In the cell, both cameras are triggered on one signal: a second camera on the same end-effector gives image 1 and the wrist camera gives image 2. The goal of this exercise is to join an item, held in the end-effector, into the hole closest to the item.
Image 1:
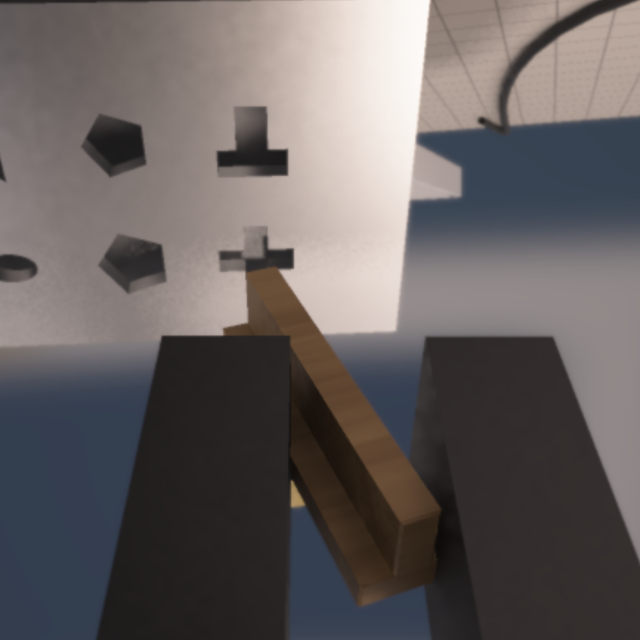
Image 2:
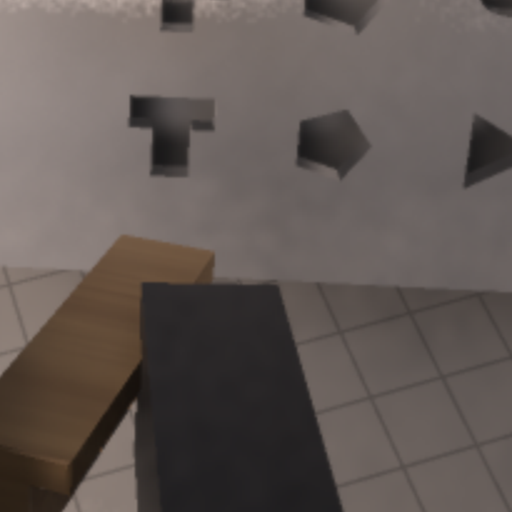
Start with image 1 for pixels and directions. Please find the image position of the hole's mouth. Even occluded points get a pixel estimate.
(251, 142)
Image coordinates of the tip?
(261, 305)
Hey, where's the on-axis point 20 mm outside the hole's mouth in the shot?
(255, 204)
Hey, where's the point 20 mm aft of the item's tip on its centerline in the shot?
(328, 414)
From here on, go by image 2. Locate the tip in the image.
(166, 285)
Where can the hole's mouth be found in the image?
(171, 137)
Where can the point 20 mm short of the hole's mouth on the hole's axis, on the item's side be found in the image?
(169, 199)
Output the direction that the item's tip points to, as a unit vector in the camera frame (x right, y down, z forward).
[0.35, -0.36, 0.86]
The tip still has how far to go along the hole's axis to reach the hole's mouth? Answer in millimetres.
42.8 mm
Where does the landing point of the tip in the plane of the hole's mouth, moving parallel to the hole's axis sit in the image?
(171, 132)
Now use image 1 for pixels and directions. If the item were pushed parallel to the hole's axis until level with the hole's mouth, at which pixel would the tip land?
(252, 147)
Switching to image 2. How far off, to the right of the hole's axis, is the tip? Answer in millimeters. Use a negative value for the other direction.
0.0
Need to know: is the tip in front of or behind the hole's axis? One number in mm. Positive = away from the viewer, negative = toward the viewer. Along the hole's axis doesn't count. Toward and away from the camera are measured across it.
-0.7
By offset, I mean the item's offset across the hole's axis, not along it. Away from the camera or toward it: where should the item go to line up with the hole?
Away from it
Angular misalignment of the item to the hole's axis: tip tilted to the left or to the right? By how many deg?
17° right
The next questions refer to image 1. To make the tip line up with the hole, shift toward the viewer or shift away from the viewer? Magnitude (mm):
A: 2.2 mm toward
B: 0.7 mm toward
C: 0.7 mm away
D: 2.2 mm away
B
